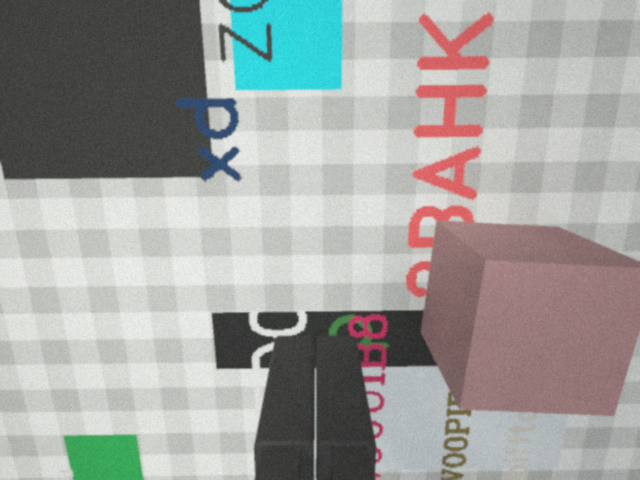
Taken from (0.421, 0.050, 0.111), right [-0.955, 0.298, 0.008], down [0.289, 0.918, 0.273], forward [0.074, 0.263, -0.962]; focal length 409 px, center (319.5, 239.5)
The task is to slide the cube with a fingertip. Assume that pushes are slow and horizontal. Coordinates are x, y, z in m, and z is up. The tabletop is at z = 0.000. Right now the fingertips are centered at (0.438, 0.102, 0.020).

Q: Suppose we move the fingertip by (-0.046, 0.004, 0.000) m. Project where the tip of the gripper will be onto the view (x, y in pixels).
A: (498, 314)

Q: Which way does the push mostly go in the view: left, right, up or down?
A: right

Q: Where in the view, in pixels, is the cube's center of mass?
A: (515, 307)

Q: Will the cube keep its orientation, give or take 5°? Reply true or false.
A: true

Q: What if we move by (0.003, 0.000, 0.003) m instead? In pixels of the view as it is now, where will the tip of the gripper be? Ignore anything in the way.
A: (303, 361)
